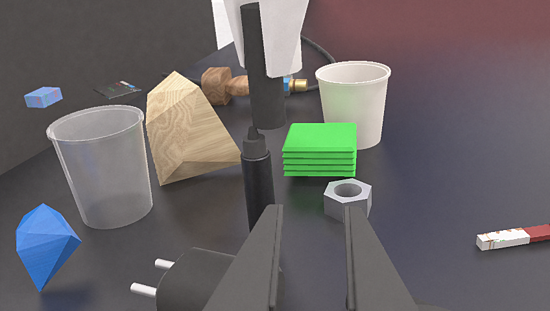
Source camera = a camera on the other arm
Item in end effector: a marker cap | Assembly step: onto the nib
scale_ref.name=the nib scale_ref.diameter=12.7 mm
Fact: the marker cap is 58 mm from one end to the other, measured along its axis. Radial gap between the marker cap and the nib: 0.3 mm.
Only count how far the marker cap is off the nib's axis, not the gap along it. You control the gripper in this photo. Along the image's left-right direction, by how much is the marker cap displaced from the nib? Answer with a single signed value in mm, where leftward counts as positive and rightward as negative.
-9 mm
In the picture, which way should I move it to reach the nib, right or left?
left
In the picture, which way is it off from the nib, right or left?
right
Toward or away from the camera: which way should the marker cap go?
Toward the camera
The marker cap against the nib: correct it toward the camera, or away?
toward the camera
